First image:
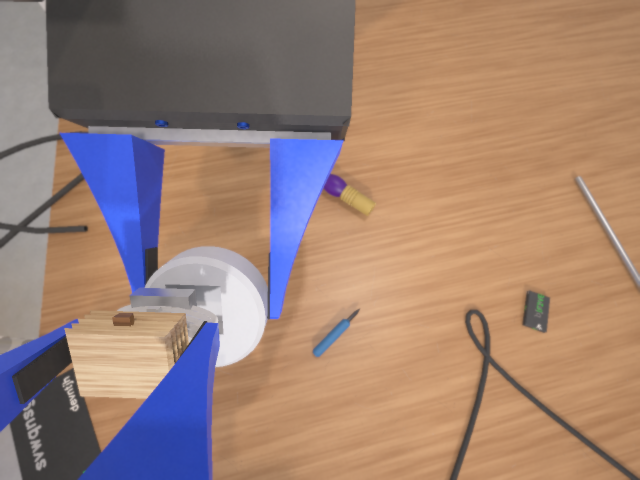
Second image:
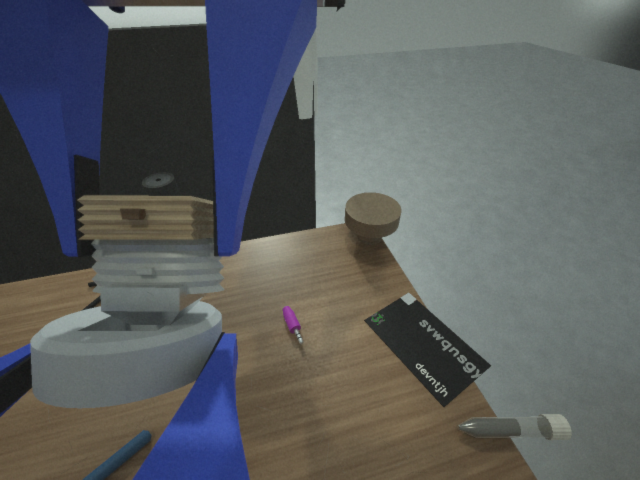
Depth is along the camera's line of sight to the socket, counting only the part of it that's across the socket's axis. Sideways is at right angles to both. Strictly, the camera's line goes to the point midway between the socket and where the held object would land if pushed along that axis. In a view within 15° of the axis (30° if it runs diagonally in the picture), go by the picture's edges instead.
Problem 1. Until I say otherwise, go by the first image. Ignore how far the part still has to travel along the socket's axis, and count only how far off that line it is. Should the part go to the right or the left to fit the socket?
It should go to the right.
